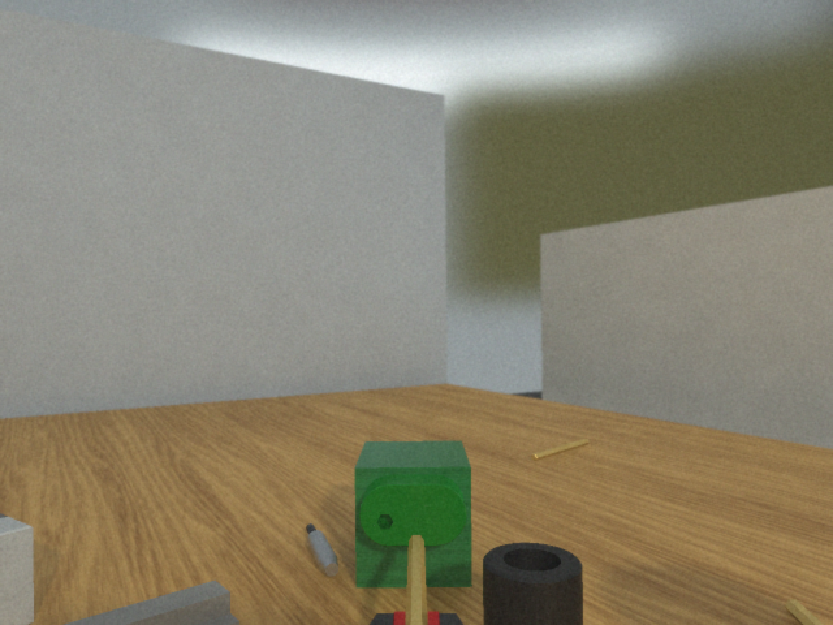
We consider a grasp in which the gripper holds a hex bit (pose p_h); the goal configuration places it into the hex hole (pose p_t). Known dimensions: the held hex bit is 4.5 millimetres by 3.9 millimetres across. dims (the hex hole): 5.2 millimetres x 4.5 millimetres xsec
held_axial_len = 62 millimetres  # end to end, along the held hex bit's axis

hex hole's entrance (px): (385, 521)
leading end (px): (416, 541)
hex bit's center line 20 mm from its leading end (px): (416, 570)
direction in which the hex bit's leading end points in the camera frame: [0.00, 0.00, 1.00]
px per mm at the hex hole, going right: 3.2
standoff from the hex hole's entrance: 17.0 mm
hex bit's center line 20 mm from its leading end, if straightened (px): (416, 570)
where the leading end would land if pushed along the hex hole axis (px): (416, 521)
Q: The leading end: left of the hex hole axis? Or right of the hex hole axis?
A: right
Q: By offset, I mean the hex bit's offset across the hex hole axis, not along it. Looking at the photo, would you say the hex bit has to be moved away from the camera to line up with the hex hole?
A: Yes
